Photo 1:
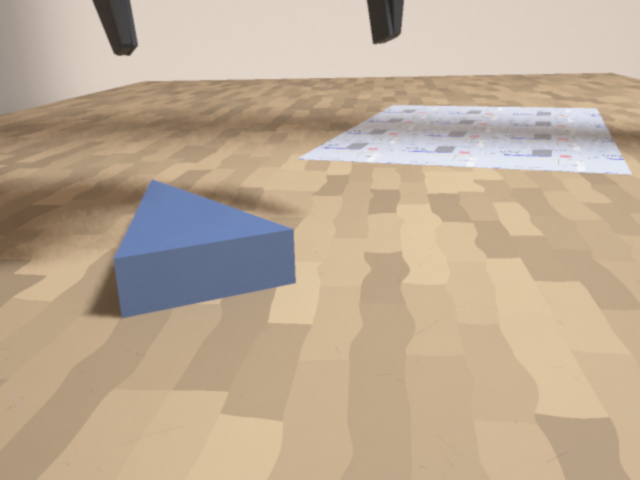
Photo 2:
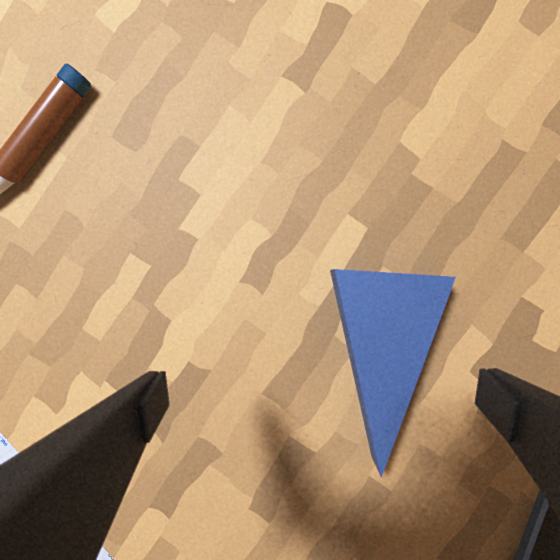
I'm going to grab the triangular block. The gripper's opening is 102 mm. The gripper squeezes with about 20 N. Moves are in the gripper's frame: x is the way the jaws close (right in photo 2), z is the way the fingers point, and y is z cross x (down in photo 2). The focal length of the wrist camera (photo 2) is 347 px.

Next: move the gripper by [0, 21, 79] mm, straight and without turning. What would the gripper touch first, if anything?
The triangular block
